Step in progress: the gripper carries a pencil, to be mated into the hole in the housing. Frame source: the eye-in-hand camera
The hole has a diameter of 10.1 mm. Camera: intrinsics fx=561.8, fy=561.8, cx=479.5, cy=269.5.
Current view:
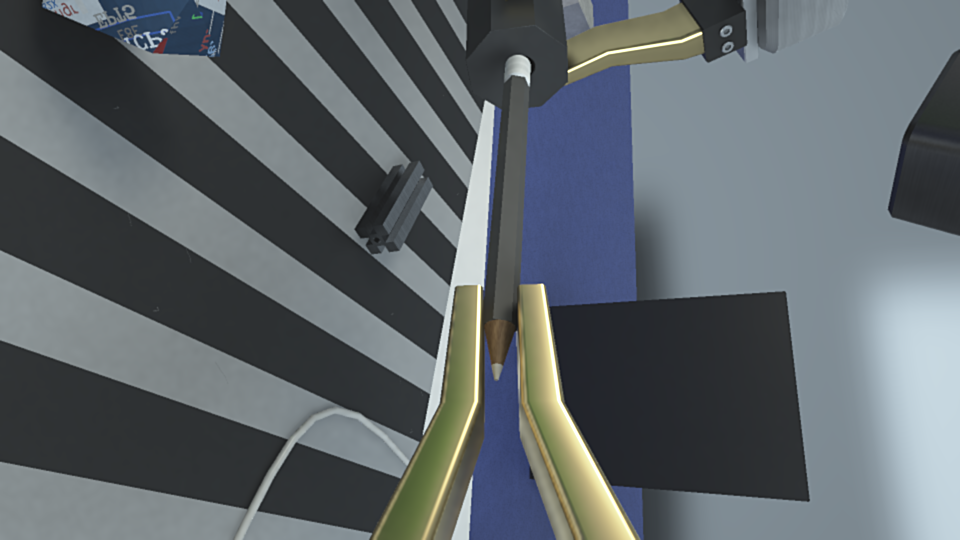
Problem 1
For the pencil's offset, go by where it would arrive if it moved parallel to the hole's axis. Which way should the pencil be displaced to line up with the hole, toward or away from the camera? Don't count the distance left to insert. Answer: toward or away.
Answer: away

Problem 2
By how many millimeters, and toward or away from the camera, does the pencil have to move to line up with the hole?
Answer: 9.3 mm away from the camera.

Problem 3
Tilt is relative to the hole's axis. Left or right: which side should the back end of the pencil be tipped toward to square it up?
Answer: Right

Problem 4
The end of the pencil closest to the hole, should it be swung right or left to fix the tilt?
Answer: It should be swung left.

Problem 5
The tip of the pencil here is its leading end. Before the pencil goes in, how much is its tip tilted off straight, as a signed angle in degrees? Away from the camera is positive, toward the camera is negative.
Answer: +5.8°

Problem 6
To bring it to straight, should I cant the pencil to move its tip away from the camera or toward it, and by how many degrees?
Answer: Tip toward the camera, 5.8°

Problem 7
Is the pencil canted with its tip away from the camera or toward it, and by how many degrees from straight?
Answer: Tip away from the camera, 5.8°

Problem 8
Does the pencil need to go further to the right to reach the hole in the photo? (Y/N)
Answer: Y

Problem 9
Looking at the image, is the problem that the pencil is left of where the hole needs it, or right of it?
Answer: It's left of it.
